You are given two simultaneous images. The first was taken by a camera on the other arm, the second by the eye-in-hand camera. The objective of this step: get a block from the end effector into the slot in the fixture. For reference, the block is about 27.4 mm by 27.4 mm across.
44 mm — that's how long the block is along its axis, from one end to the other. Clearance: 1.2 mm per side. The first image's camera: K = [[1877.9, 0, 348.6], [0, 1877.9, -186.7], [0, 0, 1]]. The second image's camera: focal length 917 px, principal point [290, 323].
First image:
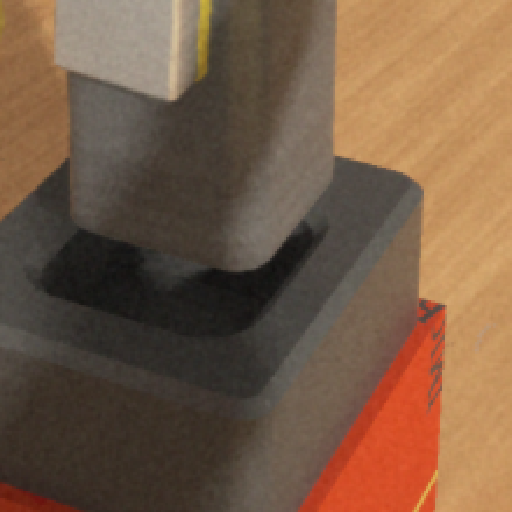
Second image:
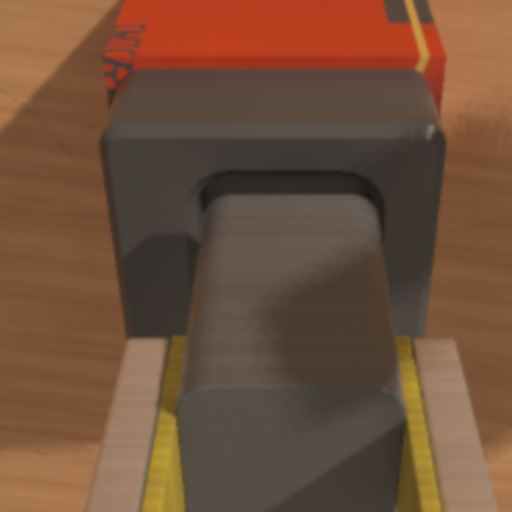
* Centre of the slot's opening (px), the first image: [179, 242]
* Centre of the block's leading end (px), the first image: [204, 194]
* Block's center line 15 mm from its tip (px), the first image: [204, 93]
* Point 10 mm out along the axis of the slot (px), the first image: [178, 178]
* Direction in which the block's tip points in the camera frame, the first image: [-0.03, 0.92, 0.38]
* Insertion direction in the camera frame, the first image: [-0.03, 0.92, 0.38]
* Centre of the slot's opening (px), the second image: [285, 257]
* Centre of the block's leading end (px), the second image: [290, 267]
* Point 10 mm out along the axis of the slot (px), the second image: [284, 291]
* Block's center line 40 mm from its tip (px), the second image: [290, 444]
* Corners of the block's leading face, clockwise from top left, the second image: [201, 193], [380, 193], [370, 333], [210, 333]
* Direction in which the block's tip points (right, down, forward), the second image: [0.00, -0.62, 0.79]
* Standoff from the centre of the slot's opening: 9.3 mm
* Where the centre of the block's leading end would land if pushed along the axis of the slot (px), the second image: [290, 236]
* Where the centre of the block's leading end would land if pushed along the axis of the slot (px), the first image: [205, 255]
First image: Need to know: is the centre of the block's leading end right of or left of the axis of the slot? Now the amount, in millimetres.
Right, 3.3 mm
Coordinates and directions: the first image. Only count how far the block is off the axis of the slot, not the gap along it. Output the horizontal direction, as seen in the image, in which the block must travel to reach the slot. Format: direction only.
left
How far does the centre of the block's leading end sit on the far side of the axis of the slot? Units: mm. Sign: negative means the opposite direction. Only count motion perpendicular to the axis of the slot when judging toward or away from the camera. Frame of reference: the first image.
-2.9
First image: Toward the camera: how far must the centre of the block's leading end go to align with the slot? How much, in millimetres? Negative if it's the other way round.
-2.9
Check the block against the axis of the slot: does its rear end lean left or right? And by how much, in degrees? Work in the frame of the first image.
0 degrees
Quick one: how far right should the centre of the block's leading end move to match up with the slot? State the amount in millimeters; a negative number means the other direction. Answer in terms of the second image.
-1.0
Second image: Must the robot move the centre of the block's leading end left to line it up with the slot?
Yes
